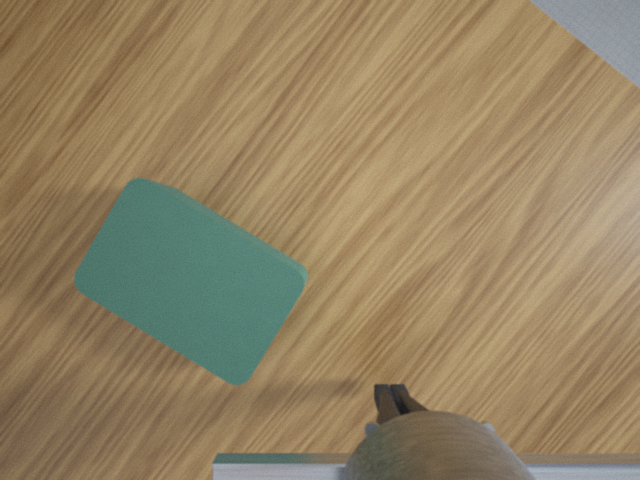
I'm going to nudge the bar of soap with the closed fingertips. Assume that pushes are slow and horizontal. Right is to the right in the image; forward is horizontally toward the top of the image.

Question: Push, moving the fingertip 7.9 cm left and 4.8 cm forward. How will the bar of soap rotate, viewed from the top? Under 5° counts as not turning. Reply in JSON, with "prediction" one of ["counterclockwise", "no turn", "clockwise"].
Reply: {"prediction": "no turn"}
